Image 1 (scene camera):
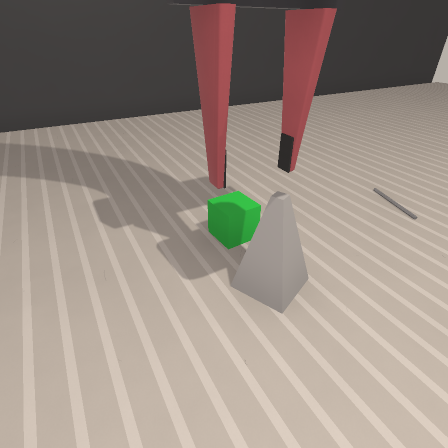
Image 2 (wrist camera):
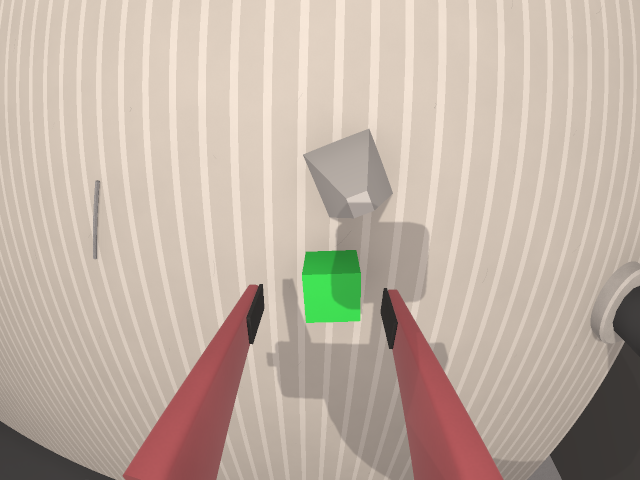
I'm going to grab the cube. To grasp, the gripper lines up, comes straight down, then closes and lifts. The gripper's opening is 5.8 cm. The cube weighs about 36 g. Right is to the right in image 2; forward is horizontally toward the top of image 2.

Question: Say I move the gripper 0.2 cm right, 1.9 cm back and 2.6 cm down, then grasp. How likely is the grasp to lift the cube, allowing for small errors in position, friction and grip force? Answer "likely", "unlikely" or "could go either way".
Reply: unlikely

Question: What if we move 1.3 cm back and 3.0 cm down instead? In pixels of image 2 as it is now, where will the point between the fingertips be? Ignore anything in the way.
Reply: [323, 290]

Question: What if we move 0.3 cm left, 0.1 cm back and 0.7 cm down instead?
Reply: [317, 292]

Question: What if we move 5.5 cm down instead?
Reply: [324, 253]

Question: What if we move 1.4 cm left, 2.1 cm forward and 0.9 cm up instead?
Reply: [289, 267]

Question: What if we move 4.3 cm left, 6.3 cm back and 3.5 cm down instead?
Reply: [261, 347]

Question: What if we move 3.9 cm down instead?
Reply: [324, 264]

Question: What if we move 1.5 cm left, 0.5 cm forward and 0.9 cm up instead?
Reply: [288, 299]
